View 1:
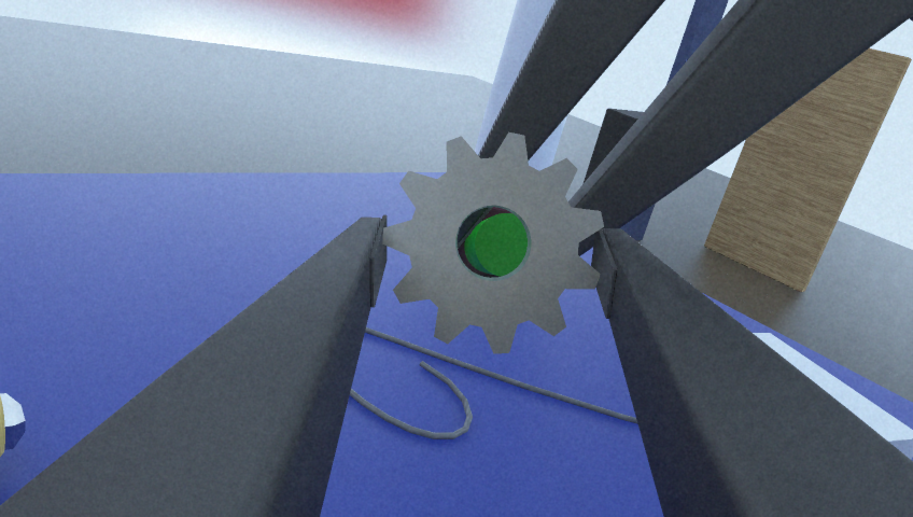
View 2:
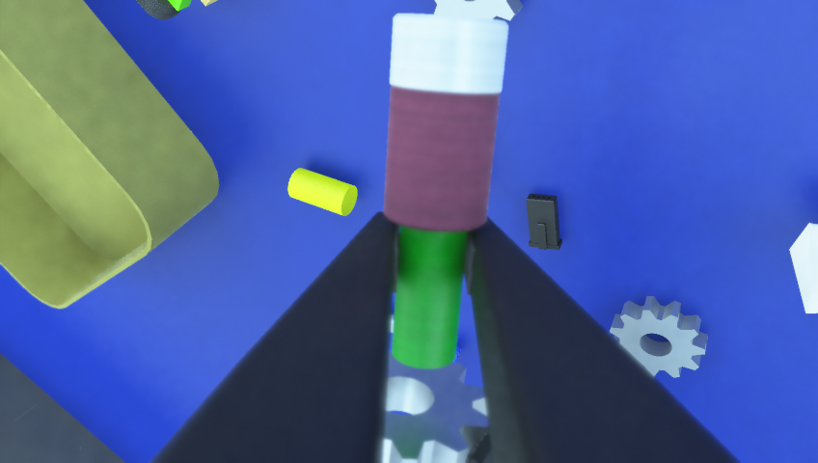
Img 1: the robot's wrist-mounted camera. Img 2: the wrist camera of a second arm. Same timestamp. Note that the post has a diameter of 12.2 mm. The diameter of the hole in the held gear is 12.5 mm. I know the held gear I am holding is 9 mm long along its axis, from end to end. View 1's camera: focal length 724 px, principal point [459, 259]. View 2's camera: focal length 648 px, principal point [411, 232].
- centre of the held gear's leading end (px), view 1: [492, 242]
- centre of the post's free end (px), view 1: [506, 245]
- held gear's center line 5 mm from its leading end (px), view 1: [492, 242]
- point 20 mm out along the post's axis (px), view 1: [523, 243]
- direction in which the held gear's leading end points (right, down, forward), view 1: [0.02, -0.04, 1.00]
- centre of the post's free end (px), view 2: [423, 353]
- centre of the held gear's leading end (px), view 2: [403, 395]
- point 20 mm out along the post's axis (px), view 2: [416, 443]
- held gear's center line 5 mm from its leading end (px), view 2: [400, 415]
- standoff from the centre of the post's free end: 11 mm
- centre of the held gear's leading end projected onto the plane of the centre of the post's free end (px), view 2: [406, 346]
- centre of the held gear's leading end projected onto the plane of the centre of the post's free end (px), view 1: [485, 243]

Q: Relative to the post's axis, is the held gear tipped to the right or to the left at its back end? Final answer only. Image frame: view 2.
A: left

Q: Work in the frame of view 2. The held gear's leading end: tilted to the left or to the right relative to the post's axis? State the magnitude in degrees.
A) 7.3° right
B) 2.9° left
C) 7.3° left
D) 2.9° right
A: D

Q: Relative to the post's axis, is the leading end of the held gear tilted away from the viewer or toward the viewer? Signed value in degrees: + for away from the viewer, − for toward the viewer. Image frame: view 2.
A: -4.7

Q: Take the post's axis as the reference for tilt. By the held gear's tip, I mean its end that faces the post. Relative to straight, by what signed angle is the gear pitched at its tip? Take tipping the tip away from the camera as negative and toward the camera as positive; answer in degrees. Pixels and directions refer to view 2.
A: +4.7°

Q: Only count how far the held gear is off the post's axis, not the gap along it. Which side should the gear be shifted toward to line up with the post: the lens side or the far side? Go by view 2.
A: the lens side

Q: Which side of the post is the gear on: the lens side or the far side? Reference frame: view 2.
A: the far side

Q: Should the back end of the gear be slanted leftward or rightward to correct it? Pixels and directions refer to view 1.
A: It should be slanted rightward.
